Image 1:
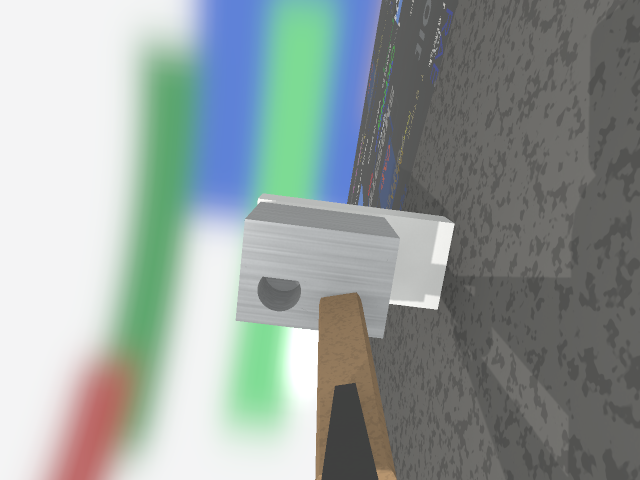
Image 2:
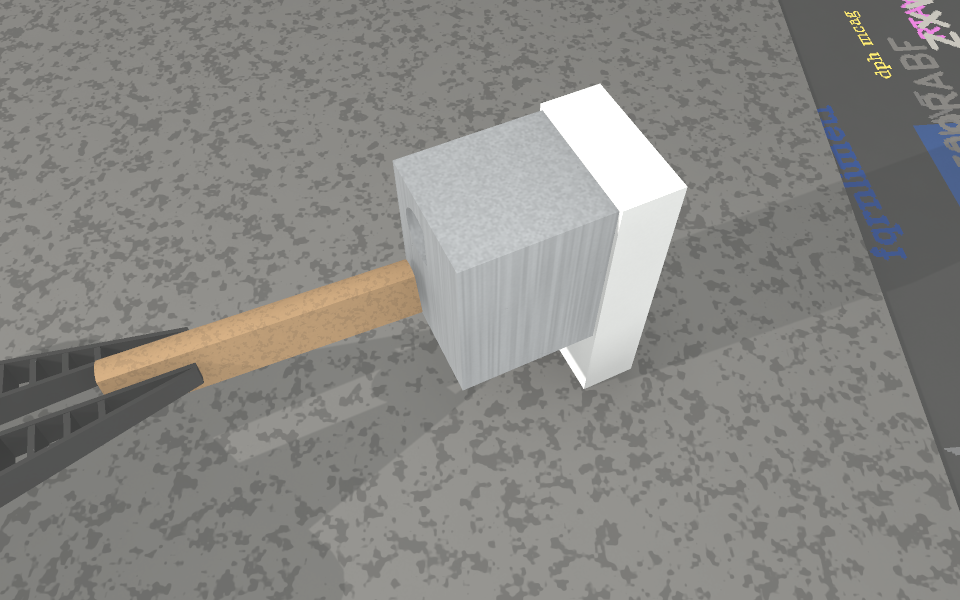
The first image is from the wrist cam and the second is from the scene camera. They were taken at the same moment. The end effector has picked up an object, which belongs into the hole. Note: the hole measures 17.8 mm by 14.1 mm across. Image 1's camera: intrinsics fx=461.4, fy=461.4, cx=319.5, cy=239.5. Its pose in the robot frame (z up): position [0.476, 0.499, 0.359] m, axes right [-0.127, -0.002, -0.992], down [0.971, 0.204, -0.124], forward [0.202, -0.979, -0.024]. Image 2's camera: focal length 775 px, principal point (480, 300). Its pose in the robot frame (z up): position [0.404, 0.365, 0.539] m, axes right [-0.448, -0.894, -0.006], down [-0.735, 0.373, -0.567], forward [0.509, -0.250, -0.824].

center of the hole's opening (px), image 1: (279, 290)
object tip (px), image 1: (340, 306)
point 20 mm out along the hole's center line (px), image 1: (274, 309)
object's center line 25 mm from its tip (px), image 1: (343, 335)
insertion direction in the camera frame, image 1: [0.00, -0.23, 0.97]
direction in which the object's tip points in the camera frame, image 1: [0.01, -0.27, 0.96]
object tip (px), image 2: (414, 285)
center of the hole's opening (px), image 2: (418, 237)
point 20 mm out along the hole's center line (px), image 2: (351, 261)
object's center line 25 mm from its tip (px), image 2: (336, 311)
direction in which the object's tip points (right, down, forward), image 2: [0.92, -0.32, 0.21]
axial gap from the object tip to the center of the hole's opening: 2.3 mm
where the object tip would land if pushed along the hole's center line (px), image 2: (420, 283)
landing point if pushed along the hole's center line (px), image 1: (340, 304)
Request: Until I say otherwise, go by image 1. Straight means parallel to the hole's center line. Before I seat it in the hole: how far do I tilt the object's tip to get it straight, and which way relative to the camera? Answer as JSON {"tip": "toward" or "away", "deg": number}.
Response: {"tip": "away", "deg": 3}
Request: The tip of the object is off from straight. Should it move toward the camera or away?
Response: away
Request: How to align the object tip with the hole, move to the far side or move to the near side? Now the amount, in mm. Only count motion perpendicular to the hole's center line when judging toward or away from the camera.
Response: 3.7 mm to the near side
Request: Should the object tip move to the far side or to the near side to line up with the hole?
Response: near side
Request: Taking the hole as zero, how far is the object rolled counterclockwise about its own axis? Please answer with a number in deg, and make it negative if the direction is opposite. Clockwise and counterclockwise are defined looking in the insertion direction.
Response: 17
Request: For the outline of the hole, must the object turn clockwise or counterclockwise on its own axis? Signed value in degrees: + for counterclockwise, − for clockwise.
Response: -17
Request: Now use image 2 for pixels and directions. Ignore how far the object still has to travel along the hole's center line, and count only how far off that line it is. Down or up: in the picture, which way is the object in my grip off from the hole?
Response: down
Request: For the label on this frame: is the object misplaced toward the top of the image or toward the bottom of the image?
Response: Bottom
